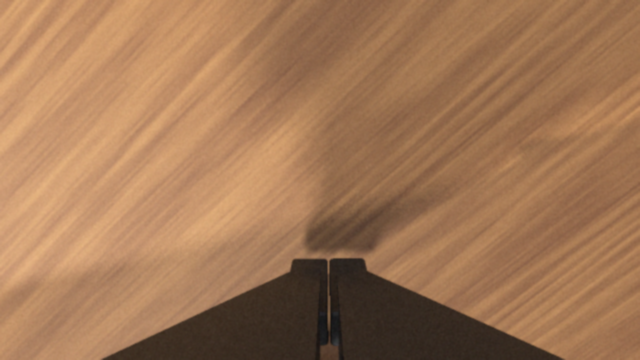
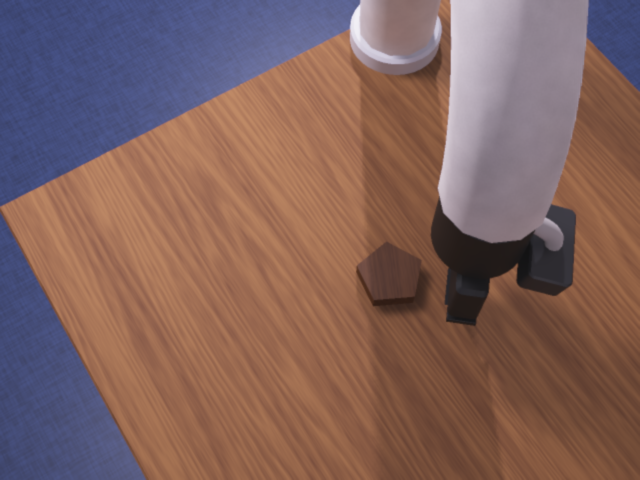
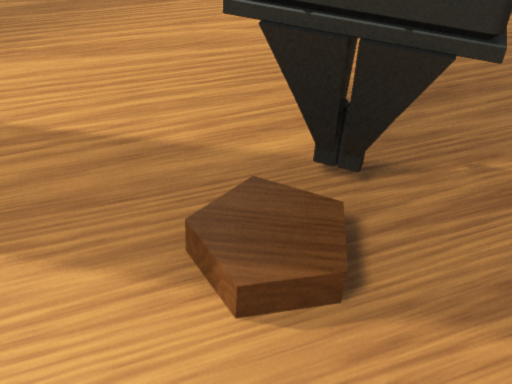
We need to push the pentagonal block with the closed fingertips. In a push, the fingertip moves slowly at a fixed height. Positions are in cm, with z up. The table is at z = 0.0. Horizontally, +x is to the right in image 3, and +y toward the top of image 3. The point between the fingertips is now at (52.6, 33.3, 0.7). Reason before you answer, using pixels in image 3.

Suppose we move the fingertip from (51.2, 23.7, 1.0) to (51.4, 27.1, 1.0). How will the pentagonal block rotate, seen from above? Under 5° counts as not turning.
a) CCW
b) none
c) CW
Center of mass: (271, 243)
Path: (329, 349) to (326, 263)
Looking along the push, its line passes 1.8 cm right of the center of mass.
Pushing on the right turns it counterclockwise.
Answer: a
